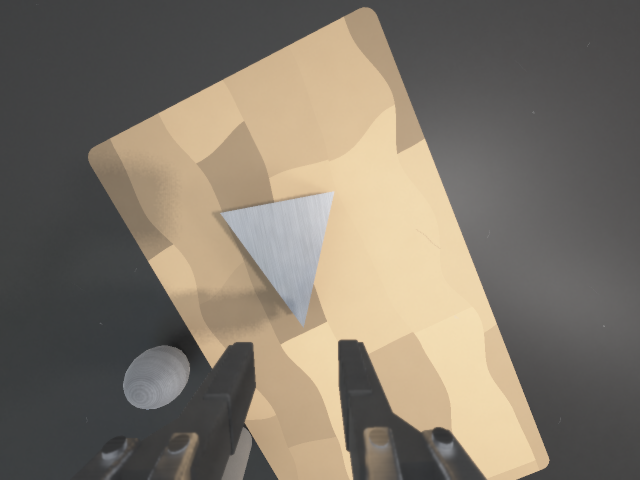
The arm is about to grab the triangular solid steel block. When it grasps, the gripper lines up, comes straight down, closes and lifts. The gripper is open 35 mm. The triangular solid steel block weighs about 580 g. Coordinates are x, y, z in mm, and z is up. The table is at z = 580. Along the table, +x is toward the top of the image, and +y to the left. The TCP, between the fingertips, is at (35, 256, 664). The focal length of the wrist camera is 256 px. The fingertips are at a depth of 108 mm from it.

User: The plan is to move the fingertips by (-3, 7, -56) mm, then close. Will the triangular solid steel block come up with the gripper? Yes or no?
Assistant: No
